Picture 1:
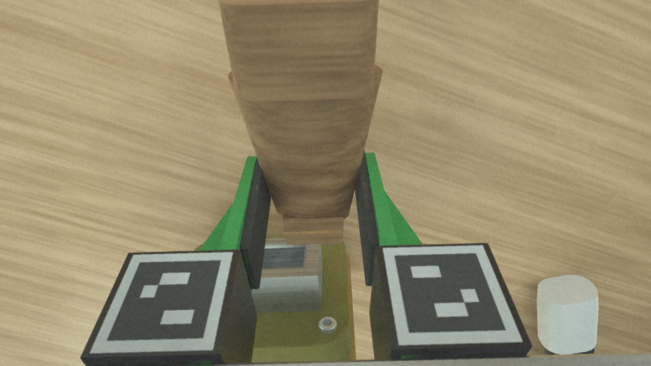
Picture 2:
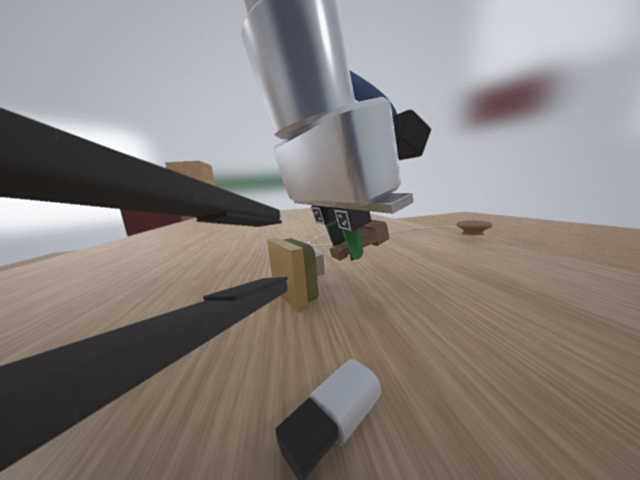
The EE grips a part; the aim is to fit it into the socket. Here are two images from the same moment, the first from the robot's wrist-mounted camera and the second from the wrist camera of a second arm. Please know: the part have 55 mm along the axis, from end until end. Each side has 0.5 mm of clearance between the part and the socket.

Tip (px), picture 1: (314, 231)
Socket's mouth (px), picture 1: (277, 256)
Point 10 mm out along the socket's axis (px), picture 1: (272, 224)
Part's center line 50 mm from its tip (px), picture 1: (302, 16)
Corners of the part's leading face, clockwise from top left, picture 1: (289, 220), (340, 218), (341, 243), (287, 244)
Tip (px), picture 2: (334, 254)
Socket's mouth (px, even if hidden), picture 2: (317, 261)
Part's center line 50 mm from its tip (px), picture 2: (376, 231)
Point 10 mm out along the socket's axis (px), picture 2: (326, 258)
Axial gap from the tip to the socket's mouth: 11.1 mm
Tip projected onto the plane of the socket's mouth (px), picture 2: (323, 257)
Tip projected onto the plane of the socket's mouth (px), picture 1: (318, 268)
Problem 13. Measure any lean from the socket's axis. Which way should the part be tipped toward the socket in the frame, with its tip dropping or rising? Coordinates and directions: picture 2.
rising
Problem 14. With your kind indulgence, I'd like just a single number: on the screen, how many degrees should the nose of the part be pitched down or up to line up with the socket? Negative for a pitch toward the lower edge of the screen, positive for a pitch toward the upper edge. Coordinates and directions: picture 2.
+13°
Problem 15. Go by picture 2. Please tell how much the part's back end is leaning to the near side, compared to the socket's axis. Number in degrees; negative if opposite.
8
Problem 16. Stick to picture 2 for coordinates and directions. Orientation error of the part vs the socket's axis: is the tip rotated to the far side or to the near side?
Far side
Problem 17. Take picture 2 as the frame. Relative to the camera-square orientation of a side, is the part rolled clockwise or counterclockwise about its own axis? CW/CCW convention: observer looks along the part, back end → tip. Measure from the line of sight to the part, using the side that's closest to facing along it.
Counterclockwise
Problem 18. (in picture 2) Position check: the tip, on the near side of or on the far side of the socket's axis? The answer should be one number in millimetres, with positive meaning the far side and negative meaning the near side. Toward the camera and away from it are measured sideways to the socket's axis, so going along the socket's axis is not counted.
-12.5
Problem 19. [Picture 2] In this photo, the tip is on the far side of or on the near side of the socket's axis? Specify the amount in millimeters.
Near side, 12.5 mm
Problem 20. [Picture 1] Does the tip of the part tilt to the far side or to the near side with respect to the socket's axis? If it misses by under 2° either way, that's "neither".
Far side
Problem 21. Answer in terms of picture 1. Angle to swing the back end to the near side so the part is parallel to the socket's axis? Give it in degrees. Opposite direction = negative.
-15
